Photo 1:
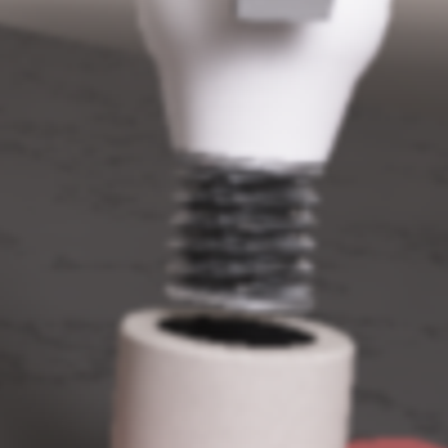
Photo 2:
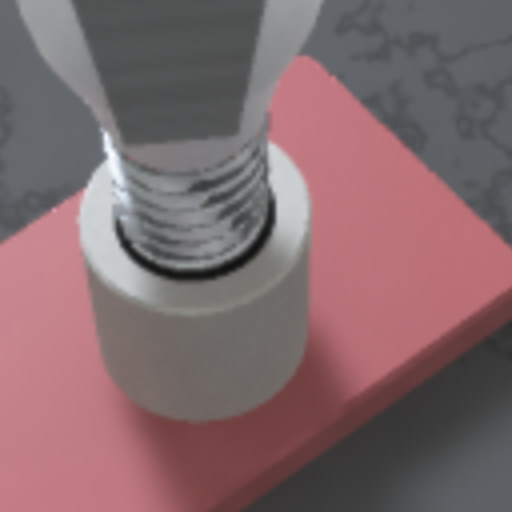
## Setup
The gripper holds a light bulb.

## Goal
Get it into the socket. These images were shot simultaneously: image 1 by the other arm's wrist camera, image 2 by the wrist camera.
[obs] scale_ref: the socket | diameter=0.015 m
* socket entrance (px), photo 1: [236, 331]
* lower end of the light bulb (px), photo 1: [236, 303]
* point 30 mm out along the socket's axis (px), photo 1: [260, 10]
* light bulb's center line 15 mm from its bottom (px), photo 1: [249, 143]
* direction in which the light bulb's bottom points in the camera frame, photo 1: [-0.08, 1.00, 0.03]
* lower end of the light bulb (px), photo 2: [193, 207]
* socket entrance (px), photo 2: [194, 213]
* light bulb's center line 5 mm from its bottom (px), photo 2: [190, 170]
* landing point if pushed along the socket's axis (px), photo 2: [195, 225]
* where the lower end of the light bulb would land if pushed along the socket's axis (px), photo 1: [234, 328]
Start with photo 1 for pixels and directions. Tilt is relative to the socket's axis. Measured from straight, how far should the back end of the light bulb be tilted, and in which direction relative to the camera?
4°, toward the camera
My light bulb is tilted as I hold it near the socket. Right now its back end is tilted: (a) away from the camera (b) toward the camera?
a
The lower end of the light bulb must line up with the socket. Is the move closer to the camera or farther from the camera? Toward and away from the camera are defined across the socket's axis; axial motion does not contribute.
closer
